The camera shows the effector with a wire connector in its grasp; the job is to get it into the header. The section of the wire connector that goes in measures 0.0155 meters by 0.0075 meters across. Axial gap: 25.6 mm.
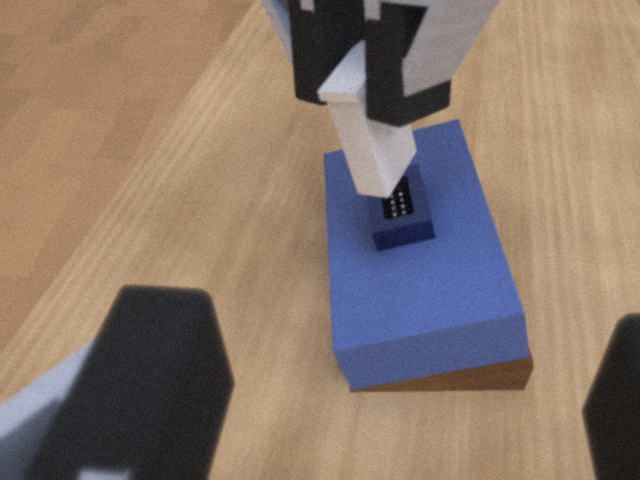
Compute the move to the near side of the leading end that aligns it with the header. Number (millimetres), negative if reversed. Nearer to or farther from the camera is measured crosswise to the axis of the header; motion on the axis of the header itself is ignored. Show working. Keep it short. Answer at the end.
Leading end at [387, 172], header at [395, 197]
Gap along the axis ≈ 25.6 mm
Pushed straight in, it lands at [410, 252]
Its miss has a component of 57.5 px to the near side
Scale that way ≈ 2.69 px/mm
Offset = 57.5 / 2.69 = 21.4 mm
Answer: -21.4

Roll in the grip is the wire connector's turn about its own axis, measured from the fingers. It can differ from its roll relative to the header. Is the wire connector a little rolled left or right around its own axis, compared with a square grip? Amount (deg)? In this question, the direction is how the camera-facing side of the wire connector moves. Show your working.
Across its leading end, its midline runs from [372, 170] to [403, 174]
Square in the fingers, that would run from [374, 167] to [401, 177]
So it's rolled about 15° right
Answer: 15 deg right

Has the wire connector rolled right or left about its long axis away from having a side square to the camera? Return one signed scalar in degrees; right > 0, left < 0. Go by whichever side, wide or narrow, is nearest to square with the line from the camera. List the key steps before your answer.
Across its leading end, its midline runs from [372, 170] to [403, 174]
Square to the camera, that would run from [370, 177] to [404, 167]
So it's rolled about 35° left
Answer: -35

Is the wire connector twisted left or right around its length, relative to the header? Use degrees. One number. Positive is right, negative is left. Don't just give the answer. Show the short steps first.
Across its leading end, its midline runs from [372, 170] to [403, 174]
Matched to the header, that would run from [370, 176] to [405, 167]
So it's rolled about 31° left
Answer: -31

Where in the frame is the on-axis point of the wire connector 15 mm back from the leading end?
[371, 114]

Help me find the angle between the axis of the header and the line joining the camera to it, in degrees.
49

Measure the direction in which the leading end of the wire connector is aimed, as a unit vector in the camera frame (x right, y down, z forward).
[0.29, 0.68, 0.67]

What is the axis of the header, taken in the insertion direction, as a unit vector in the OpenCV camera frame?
[0.29, 0.68, 0.67]

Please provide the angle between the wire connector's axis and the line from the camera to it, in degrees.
52

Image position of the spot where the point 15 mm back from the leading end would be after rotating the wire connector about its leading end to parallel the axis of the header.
[371, 114]

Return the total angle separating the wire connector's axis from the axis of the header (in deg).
0

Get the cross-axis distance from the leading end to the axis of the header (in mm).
21.4
